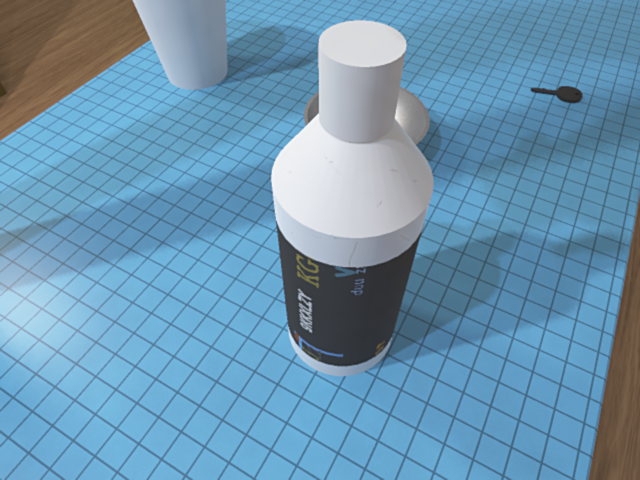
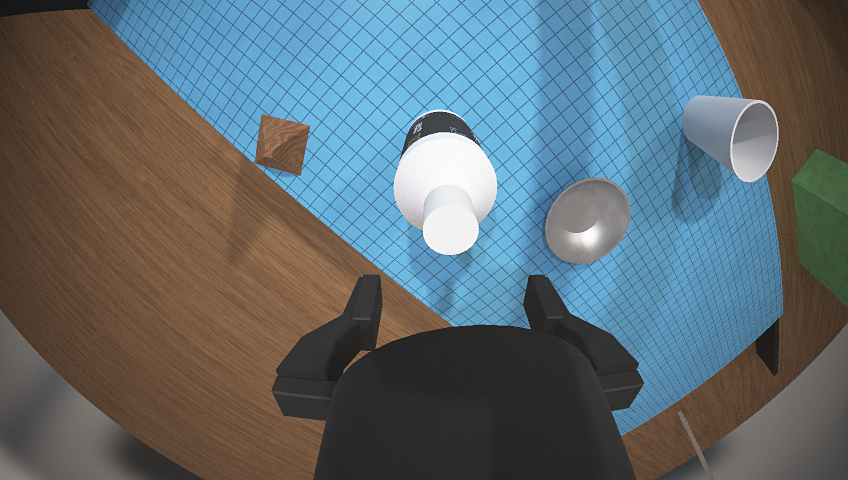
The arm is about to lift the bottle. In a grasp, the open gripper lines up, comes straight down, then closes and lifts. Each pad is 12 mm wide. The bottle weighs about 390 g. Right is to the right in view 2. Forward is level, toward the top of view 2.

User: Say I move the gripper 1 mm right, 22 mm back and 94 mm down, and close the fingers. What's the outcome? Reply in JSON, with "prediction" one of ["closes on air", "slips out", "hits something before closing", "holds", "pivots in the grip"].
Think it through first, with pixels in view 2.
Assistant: Open fingertips: [403, 227] and [487, 228]
Their height above the table: 154 mm
Way in: clear.
The fingers overlap it by 41 mm from their tips.
They meet a corner or a slope.
That's too steep for friction to hold.
Answer: {"prediction": "slips out"}

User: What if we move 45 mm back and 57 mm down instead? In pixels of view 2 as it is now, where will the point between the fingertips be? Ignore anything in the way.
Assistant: [444, 294]

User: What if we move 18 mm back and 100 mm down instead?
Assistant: [443, 217]

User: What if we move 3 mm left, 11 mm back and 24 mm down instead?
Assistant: [443, 277]

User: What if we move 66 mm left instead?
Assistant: [280, 287]

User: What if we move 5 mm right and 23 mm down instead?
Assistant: [464, 257]

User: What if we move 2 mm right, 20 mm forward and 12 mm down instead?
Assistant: [460, 228]

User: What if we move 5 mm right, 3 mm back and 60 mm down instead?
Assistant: [456, 224]

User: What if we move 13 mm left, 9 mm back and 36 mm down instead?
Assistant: [421, 259]
